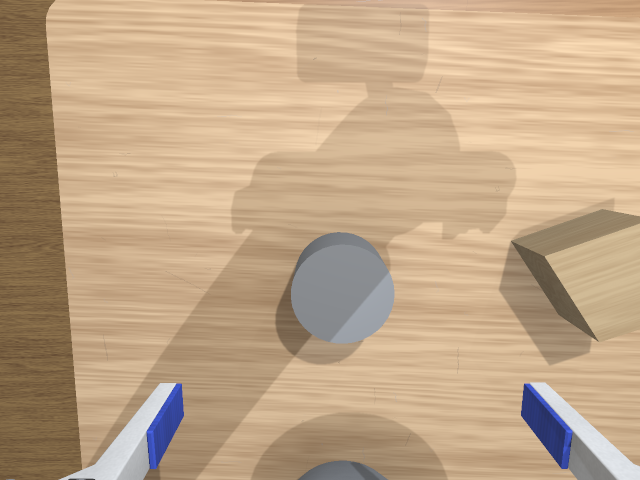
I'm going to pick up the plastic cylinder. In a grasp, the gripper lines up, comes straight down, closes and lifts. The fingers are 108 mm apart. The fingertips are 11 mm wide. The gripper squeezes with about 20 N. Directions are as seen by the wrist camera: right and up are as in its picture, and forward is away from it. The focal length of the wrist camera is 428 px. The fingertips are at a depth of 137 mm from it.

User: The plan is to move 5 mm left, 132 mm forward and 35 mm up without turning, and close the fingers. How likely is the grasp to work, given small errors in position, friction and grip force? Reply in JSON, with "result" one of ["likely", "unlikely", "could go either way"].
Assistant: {"result": "could go either way"}

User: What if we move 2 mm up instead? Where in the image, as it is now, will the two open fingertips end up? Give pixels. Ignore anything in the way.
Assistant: (183, 393) and (521, 392)

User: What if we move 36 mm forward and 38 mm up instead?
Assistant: (212, 272) and (479, 272)

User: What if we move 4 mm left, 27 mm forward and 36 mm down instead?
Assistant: (196, 468) and (478, 467)

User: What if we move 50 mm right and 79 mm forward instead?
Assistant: (331, 340) and (546, 340)
